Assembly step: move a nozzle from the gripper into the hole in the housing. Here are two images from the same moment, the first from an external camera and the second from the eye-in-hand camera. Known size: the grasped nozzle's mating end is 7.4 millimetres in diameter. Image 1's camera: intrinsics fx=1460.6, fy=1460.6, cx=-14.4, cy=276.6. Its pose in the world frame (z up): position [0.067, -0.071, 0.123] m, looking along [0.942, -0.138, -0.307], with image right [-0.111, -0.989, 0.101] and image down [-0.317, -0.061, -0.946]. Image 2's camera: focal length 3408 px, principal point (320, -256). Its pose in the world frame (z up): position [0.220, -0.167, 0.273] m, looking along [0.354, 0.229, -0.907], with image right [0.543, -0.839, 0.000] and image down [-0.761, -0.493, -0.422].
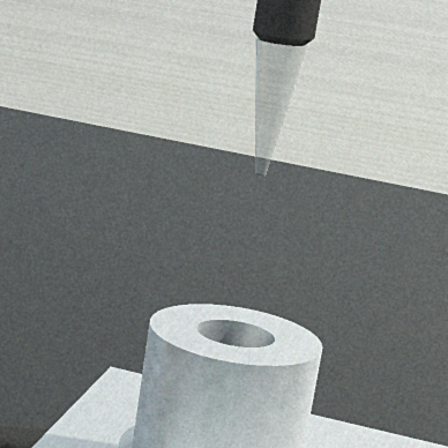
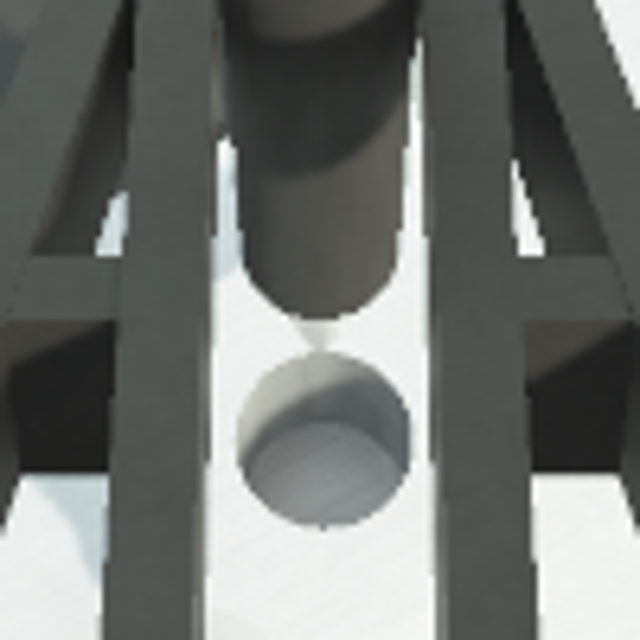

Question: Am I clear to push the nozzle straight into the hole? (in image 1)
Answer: Yes. It's lined up and straight, so slide it straight in.
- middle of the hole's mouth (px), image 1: (235, 333)
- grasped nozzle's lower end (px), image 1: (260, 174)
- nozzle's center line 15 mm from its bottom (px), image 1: (277, 71)
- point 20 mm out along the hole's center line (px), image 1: (256, 203)
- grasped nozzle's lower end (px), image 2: (319, 341)
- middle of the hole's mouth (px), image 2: (324, 439)
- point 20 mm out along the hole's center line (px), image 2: (324, 360)
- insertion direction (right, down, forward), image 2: [0.00, 0.42, 0.91]
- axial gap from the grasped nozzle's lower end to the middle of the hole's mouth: 24.4 mm
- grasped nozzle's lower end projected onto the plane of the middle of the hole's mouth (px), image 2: (319, 439)
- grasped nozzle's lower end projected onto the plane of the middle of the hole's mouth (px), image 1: (234, 333)
